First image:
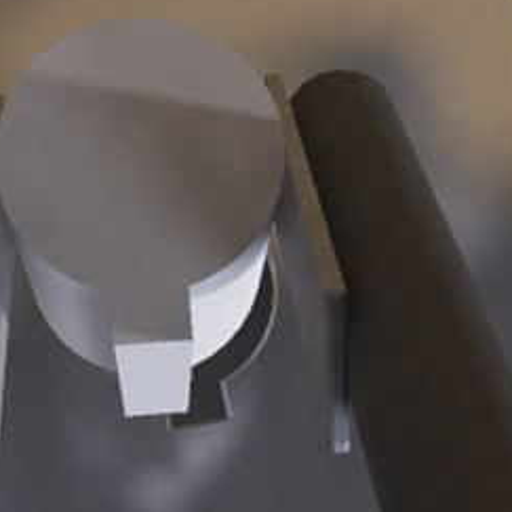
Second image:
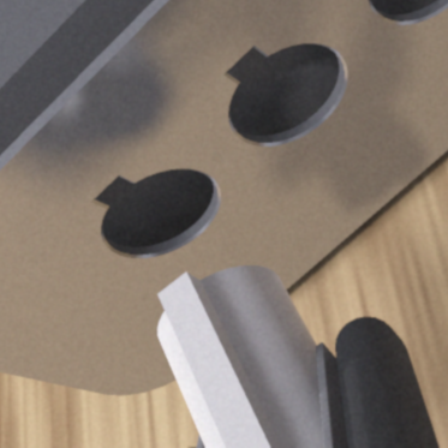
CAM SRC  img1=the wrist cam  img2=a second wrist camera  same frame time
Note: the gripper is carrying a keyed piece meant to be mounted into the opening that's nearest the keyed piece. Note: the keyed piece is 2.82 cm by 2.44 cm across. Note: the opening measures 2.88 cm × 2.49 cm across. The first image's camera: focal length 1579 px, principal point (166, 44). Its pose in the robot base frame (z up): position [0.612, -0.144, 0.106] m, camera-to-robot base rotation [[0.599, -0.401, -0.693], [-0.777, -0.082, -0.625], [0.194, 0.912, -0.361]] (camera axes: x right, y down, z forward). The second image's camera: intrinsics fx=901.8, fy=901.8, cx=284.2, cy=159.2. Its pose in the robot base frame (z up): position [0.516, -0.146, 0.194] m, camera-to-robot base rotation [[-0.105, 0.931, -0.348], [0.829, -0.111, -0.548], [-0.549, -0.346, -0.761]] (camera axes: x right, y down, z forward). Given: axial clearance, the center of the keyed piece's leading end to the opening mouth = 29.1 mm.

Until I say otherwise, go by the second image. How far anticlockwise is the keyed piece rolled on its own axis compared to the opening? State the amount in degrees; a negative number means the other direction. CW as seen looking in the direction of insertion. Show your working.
Across its leading end, its midline runs from (170, 349) to (272, 271)
Matched to the opening, that would run from (175, 351) to (268, 269)
So it's rolled about 7° clockwise
Final answer: -7
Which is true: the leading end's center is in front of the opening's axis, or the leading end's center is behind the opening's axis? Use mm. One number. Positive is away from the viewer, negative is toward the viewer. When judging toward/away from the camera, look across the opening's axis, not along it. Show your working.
The second image: leading end at (221, 310), opening at (162, 215)
The first image: leading end at (145, 259), opening at (173, 289)
Let g be the gap along the axis, d the offset away from the second image's camera, and s the offset to the right in the second image
s ≈ 2.1 mm
In the second image it looks 20.3 mm out along the axis: 0.78 g + 0.62 d = 20.3
In the first image it looks 3.1 mm out along the axis: 0.22 g + 0.95 d + 0.24 s = 3.1
Solving: g = 29.2 mm, d = -4.0 mm
Final answer: -4.0
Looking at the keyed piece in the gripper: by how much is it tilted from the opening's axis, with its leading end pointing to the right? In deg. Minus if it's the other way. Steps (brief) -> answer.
Leading end at (221, 310)
20 mm back along its center line: (266, 402)
If it were straight, that would be at (266, 402)
The difference has a component of 0.0 px to the right
At about 6.0 px/mm, that's 0.0 / 6.0 = 0.0 mm
Its back end leans asin(0.0 / 20) = 0° that way
Final answer: 0
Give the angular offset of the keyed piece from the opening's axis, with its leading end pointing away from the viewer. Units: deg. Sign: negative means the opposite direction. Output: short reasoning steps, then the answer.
If it were straight, the keyed piece would be seen about 59° from end-on
It's seen about 59° from end-on
Its back end leans 59 - 59 = 0°
Final answer: 0
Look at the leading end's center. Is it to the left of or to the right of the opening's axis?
Right
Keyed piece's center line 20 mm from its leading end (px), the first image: (142, 208)
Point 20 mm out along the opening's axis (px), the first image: (174, 249)
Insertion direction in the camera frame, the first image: [0.00, 0.37, 0.93]
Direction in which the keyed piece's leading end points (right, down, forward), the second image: [-0.42, -0.67, 0.61]
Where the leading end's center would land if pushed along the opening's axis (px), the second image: (166, 199)
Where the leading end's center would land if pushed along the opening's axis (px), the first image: (148, 316)
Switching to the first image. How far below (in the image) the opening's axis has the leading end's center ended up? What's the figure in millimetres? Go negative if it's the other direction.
3.4
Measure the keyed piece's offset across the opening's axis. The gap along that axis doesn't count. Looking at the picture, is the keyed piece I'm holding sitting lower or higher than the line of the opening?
lower
